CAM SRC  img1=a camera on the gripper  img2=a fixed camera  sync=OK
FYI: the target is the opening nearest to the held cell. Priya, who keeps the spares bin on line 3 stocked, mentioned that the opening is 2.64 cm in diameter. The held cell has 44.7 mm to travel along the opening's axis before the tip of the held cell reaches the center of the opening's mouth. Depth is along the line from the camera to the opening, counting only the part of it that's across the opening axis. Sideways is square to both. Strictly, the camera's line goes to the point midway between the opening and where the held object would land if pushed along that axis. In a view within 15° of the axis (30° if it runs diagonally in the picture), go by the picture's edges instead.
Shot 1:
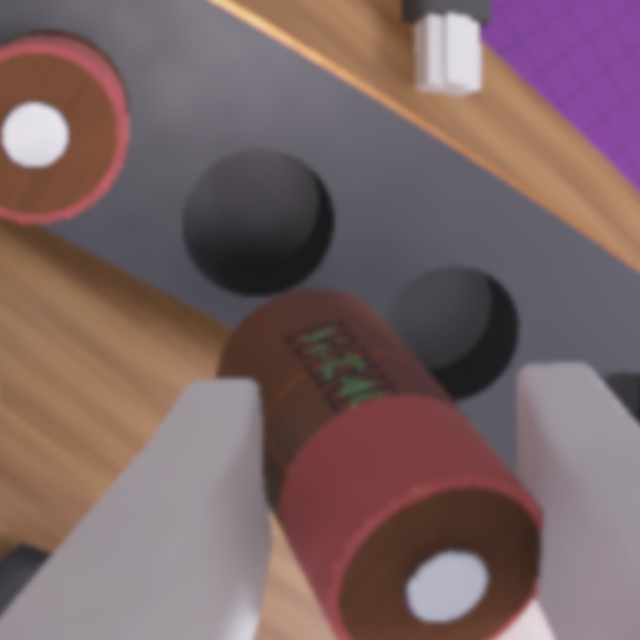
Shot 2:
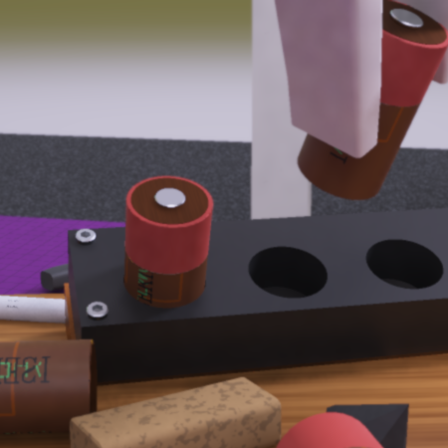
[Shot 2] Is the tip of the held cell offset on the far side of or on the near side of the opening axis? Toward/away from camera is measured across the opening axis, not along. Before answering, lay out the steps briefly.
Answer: Shot 2: leading end at (338, 173), opening at (287, 271)
Shot 1: leading end at (305, 372), opening at (259, 224)
Let g be the gap along the axis, d the offset away from shot 2's camera, and s the offset to the right in shot 2
s ≈ 9.9 mm
In shot 2 it looks 30.9 mm out along the axis: 0.77 g + 0.63 d - 0.01 s = 30.9
In shot 1 it looks -3.8 mm across the axis (right is positive): 0.99 d + 0.17 s = -3.8
Solving: g = 44.8 mm, d = -5.5 mm
So: Near side
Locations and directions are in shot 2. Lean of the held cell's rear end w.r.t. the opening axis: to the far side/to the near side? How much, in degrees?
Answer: Far side, 3°
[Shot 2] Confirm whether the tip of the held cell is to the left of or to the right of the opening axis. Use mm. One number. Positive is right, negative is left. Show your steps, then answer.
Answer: Leading end at (338, 173), opening at (287, 271)
Gap along the axis ≈ 44.7 mm
Pushed straight in, it lands at (315, 287)
Its miss has a component of 30.2 px right
Scale that way ≈ 3.07 px/mm
Offset = 30.2 / 3.07 = 9.8 mm
So: 9.8
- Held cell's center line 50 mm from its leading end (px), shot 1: (444, 581)
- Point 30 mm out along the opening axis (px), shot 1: (282, 268)
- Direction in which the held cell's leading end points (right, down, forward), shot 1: [-0.28, -0.49, 0.82]
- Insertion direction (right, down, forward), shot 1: [-0.13, -0.39, 0.91]
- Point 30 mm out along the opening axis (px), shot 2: (300, 197)
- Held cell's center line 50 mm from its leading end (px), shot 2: (405, 21)
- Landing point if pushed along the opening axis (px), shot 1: (267, 286)
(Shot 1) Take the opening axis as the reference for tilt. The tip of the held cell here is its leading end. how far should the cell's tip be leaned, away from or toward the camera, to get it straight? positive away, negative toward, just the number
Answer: +10°
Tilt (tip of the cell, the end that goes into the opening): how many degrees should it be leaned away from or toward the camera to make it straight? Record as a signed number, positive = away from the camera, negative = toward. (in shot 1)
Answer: 10°
